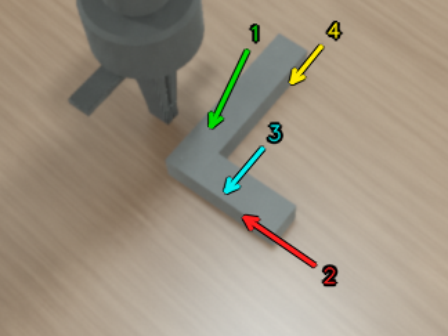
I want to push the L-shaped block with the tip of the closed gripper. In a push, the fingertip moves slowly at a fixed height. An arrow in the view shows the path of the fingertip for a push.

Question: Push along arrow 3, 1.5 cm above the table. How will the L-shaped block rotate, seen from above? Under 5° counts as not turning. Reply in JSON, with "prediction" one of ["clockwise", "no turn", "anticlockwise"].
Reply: {"prediction": "clockwise"}
